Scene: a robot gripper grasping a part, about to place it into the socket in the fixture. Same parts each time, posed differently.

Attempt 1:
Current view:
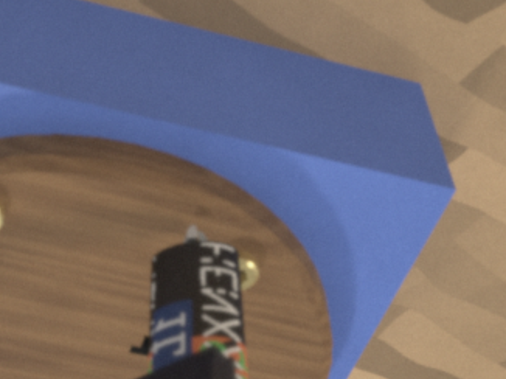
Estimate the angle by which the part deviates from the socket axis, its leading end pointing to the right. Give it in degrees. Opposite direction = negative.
-1.8

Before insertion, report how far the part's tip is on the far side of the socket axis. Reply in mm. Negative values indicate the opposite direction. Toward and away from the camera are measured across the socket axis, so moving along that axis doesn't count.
-27.4

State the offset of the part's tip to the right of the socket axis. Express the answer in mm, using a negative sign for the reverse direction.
6.4

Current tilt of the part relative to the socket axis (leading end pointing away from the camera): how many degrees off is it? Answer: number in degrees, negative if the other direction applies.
-1.3

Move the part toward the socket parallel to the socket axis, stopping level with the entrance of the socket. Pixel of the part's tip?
(194, 222)

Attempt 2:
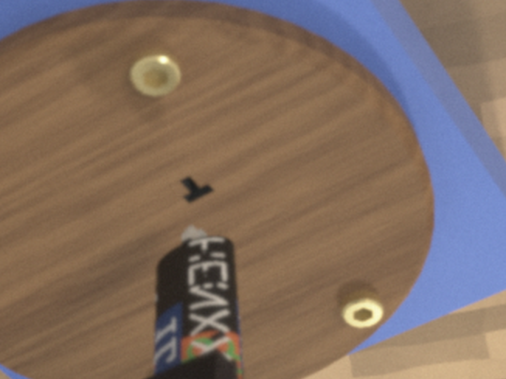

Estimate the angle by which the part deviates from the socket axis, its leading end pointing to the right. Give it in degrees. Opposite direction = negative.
0.0

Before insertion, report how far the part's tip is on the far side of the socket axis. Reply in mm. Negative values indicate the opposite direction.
0.0

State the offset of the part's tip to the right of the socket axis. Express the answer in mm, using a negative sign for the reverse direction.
0.0

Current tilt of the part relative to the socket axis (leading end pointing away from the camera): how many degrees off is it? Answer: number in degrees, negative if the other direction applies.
0.0

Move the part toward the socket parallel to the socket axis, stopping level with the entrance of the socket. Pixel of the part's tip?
(193, 187)

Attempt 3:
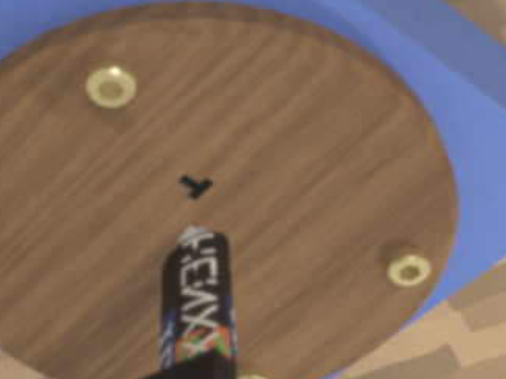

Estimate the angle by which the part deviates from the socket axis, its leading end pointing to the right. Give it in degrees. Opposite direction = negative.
0.1

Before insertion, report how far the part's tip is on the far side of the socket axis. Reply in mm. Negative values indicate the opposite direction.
0.0

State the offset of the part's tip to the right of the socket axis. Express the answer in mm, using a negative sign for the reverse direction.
0.0

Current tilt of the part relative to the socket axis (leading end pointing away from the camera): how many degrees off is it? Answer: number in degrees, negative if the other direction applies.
-0.1

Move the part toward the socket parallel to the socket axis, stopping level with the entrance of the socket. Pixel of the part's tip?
(193, 185)

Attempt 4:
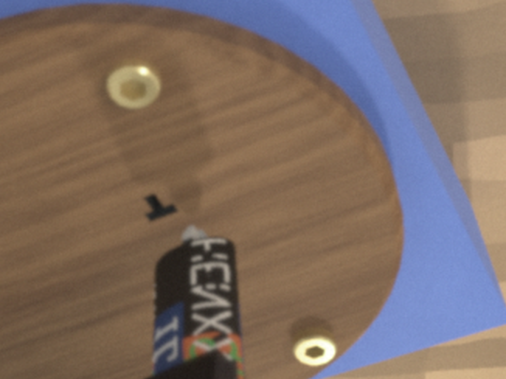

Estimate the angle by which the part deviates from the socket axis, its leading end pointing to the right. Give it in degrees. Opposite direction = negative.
-0.9

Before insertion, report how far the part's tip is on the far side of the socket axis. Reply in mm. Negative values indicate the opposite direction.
2.9

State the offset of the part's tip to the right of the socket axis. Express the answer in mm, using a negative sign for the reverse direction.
5.4

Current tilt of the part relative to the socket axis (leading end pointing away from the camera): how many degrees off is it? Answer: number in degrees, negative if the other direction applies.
0.5

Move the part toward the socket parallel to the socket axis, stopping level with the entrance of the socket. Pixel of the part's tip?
(194, 221)

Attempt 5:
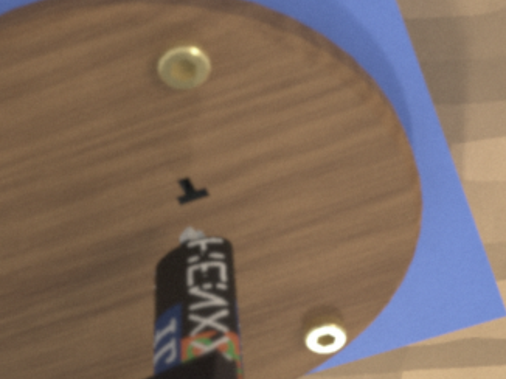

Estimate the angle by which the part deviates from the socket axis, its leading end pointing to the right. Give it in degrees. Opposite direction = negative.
1.2

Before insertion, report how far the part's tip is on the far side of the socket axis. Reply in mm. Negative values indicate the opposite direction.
3.7

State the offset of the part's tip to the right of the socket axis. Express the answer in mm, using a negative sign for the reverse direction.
0.1

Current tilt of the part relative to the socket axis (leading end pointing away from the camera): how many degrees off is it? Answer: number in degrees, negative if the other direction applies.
-0.2

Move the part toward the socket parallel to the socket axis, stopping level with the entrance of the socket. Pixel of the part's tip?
(191, 208)

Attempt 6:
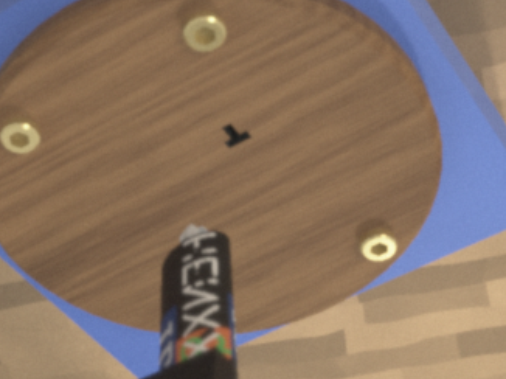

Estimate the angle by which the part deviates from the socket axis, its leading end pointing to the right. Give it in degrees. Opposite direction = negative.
0.3

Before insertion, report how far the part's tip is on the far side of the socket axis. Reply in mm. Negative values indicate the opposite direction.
-8.1

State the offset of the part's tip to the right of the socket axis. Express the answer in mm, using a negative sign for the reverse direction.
-6.8

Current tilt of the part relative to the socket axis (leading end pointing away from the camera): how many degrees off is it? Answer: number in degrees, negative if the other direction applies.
-0.6

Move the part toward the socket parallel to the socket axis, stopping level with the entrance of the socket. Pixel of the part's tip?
(191, 99)

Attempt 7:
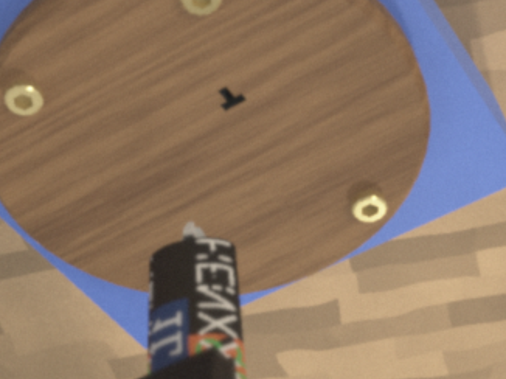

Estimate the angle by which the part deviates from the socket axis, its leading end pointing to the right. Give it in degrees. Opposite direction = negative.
-0.4

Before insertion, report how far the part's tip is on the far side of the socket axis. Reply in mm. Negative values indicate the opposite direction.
-7.0

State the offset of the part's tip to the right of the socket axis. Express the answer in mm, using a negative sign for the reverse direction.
-7.0

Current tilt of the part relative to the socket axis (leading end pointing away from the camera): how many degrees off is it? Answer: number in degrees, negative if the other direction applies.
-1.1

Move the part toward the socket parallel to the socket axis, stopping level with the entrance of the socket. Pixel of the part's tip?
(188, 67)

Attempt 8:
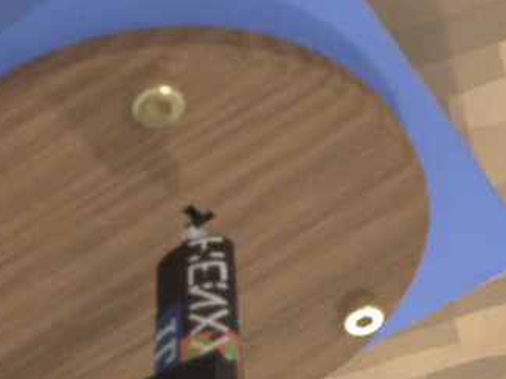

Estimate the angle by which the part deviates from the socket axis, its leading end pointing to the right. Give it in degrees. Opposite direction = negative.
8.4

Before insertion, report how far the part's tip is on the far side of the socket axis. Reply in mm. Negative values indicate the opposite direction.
-1.2

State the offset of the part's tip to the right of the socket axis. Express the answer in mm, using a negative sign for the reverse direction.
-0.6

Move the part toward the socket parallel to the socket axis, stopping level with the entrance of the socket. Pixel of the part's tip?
(189, 211)
